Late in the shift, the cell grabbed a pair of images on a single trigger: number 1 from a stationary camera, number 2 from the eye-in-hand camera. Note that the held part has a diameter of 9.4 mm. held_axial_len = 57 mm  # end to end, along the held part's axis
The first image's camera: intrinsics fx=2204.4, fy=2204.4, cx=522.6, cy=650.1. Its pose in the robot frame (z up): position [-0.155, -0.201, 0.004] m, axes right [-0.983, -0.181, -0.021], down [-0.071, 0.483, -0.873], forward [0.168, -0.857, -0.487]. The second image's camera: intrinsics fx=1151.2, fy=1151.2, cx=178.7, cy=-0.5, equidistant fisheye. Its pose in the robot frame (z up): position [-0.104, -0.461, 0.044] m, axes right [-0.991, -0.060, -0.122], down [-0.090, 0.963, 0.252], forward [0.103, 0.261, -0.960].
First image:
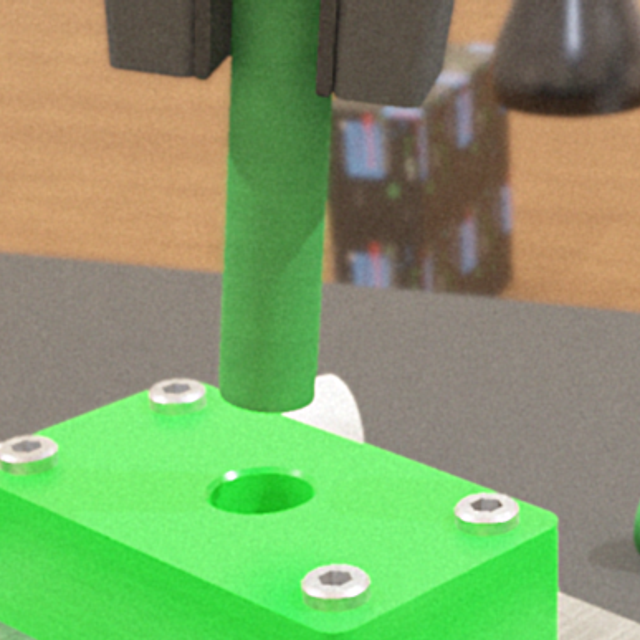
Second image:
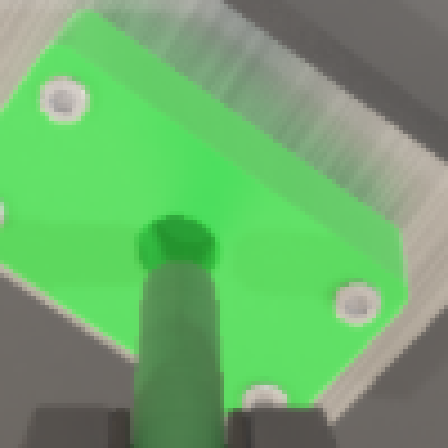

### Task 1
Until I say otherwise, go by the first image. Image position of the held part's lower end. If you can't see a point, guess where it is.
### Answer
(267, 394)
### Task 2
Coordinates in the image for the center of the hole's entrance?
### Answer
(261, 490)
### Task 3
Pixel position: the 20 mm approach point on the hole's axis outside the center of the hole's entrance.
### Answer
(244, 299)
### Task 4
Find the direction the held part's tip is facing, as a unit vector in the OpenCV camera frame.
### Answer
[-0.10, 0.86, 0.50]
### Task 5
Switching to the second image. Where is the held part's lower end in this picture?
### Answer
(179, 295)
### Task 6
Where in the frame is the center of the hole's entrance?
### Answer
(177, 253)
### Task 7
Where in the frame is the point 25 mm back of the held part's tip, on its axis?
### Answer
(179, 414)
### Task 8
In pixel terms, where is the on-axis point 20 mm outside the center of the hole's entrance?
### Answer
(155, 332)
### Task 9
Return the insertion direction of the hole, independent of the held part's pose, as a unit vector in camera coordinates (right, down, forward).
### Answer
[0.12, -0.25, 0.96]
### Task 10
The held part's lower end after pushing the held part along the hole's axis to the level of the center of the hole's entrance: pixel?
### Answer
(189, 255)
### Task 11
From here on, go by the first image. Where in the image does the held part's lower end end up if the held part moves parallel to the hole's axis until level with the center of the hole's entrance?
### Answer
(275, 492)
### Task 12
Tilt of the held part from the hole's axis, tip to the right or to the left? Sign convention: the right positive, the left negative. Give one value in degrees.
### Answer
-7
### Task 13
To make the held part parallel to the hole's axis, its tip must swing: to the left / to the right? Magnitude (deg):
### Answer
right, 7°
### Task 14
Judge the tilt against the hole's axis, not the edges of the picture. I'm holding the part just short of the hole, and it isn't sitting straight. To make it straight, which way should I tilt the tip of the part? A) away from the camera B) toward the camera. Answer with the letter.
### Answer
B
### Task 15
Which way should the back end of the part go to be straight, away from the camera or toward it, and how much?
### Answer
Away from the camera, 2 degrees.
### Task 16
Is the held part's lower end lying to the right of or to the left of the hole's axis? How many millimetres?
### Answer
right, 1 mm
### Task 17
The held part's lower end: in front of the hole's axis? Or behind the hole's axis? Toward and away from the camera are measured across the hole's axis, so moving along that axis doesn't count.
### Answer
in front
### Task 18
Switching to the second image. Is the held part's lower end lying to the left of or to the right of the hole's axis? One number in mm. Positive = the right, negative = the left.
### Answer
2
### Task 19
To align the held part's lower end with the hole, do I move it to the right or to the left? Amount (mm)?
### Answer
left, 2 mm
